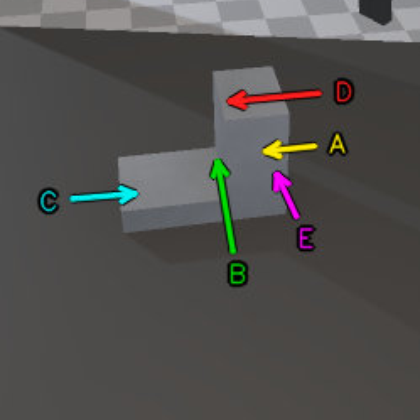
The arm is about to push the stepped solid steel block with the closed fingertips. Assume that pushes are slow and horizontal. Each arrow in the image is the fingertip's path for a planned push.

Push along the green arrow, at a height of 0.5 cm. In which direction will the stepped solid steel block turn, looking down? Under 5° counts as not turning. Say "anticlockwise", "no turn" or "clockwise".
clockwise
